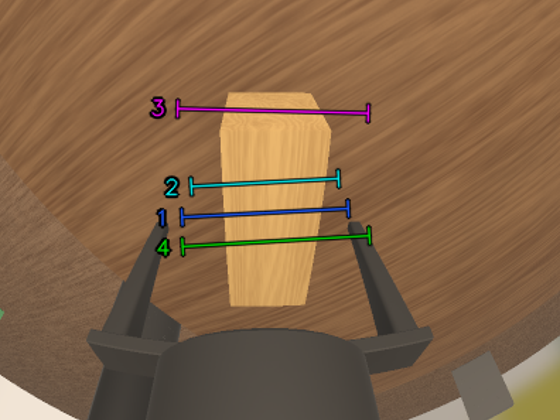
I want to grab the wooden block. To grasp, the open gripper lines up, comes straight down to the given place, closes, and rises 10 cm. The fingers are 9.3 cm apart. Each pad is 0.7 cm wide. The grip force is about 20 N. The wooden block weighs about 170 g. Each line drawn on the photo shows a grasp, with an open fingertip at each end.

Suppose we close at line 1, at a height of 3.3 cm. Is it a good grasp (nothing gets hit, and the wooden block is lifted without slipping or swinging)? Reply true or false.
true
